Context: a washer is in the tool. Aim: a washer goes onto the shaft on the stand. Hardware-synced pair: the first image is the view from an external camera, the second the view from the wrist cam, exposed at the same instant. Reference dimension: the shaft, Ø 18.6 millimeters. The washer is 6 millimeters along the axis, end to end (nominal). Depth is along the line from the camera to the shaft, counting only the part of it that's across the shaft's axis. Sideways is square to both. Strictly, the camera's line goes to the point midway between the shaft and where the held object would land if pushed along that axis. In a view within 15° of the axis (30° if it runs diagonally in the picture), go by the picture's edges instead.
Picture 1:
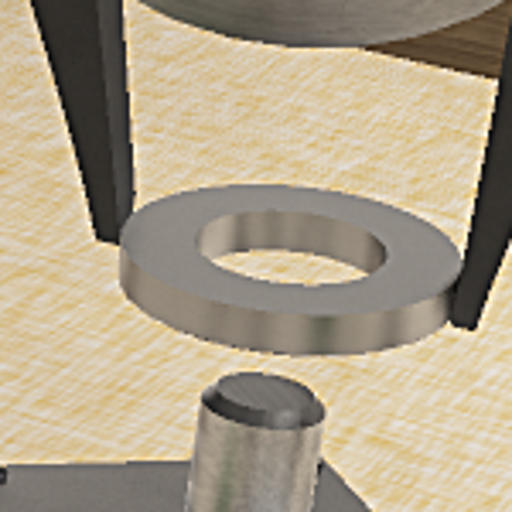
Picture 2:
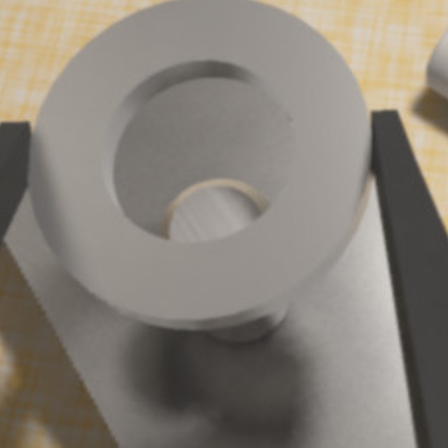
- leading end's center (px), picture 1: (287, 287)
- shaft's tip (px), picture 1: (265, 391)
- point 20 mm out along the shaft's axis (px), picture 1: (285, 259)
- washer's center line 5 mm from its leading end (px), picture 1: (290, 254)
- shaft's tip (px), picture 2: (216, 229)
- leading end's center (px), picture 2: (205, 163)
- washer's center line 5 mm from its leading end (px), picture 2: (199, 151)
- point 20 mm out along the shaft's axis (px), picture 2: (197, 178)
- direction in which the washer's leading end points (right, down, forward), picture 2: [0.10, 0.39, 0.91]
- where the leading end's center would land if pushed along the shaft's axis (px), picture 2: (218, 200)
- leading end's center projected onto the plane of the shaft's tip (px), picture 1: (273, 380)
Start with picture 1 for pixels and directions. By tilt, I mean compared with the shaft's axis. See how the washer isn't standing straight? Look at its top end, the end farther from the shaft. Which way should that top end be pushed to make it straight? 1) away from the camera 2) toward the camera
1
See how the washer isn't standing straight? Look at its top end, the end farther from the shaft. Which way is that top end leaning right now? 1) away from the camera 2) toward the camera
2
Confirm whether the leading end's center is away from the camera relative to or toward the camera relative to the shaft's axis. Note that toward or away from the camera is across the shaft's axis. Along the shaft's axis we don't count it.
away
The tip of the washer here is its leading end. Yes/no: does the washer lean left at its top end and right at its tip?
yes
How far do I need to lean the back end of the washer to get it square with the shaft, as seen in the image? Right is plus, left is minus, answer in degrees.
3°
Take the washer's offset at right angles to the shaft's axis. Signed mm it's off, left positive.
-0.9 mm
